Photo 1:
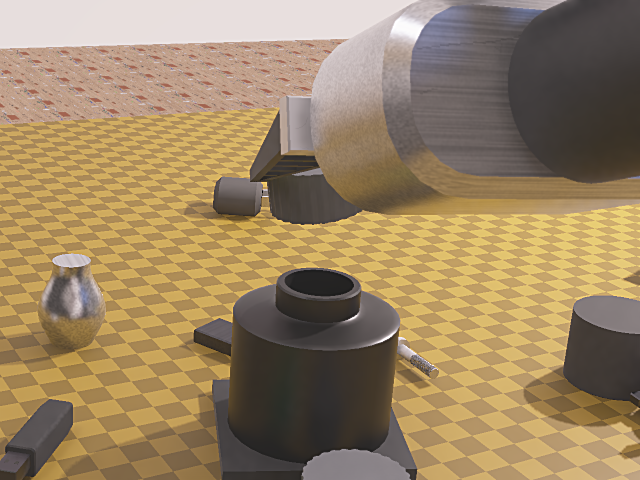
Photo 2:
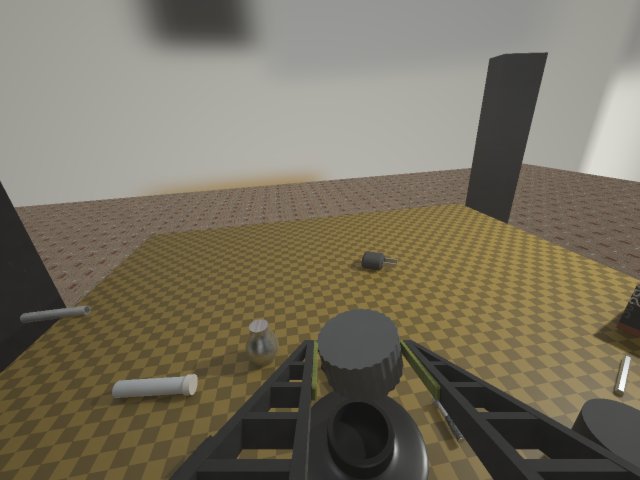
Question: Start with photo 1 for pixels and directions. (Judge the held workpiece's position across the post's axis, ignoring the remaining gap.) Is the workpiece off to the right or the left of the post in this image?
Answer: The left
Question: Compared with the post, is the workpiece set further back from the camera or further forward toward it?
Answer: Further back
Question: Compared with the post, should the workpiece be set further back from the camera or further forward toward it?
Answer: Further forward
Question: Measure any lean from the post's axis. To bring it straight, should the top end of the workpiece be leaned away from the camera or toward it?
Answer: Lean it 3 degrees away from the camera.
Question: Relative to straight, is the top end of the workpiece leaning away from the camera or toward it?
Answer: It leans 3 degrees toward the camera.
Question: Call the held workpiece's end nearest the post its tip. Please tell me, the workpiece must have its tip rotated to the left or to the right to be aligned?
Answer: To the left.
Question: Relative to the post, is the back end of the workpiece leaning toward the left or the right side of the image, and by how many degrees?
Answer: Toward the left side, 10 degrees
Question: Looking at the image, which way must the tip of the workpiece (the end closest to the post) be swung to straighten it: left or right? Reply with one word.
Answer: left
